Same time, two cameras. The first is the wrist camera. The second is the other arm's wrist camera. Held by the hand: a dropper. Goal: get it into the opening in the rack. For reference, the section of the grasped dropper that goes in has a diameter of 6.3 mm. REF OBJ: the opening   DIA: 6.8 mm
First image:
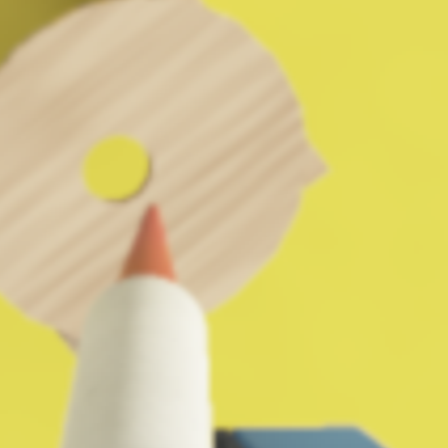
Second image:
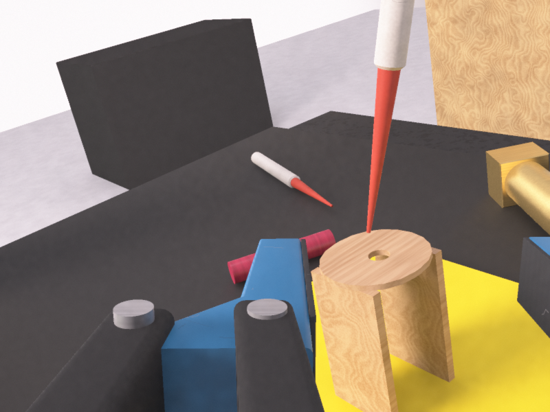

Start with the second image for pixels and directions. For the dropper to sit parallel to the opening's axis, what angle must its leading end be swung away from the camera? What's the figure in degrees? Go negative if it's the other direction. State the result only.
-2
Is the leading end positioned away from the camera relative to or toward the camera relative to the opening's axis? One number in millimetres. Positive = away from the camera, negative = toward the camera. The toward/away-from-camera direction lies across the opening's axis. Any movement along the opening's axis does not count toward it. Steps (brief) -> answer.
The second image: leading end at (368, 232), opening at (379, 255)
The first image: leading end at (152, 210), opening at (117, 169)
Let g be the gap along the axis, d the offset away from the second image's camera, and s the offset to the right in the second image
s ≈ -2.1 mm
In the second image it looks 7.3 mm out along the axis: 0.88 g + 0.48 d = 7.3
In the first image it looks 0.5 mm across the axis (down is positive): 0.78 d + 0.62 s = 0.5
Solving: g = 7.0 mm, d = 2.3 mm
=> 2.3
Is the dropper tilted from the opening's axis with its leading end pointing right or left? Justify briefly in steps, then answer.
Leading end at (368, 232)
50 mm back along its center line: (389, 70)
If it were straight, that would be at (343, 71)
The difference has a component of 44.9 px right
At about 3.72 px/mm, that's 44.9 / 3.72 = 12.1 mm
Its tail end leans asin(12.1 / 50) = 14° that way, so its leading end points left
=> Left
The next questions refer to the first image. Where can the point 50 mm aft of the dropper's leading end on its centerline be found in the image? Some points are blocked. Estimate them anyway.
(143, 329)
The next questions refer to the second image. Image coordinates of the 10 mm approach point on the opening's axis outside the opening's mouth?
(374, 226)
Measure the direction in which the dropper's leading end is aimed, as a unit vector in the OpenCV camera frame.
[-0.05, 0.90, 0.44]
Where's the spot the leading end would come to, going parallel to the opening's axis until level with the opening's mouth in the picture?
(371, 252)
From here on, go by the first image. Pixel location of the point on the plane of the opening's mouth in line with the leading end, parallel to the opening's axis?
(135, 194)
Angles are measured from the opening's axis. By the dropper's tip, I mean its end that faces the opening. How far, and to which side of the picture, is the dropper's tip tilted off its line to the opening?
14° to the right
